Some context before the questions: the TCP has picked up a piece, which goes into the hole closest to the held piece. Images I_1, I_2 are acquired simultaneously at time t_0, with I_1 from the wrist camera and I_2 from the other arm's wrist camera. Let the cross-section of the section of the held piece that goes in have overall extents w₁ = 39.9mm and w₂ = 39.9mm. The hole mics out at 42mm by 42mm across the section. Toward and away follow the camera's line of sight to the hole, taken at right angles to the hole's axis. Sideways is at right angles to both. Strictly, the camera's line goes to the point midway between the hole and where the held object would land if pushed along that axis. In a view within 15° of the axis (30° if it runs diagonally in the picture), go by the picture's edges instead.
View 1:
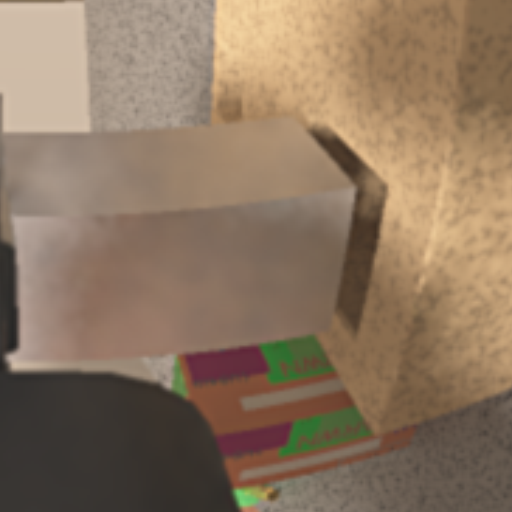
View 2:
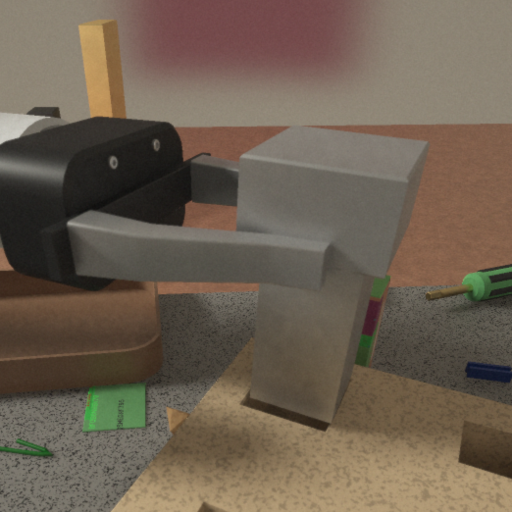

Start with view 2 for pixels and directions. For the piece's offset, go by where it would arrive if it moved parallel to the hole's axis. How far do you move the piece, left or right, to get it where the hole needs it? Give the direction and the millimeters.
2.2 mm left
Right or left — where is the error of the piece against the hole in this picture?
Right
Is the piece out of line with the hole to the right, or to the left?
right
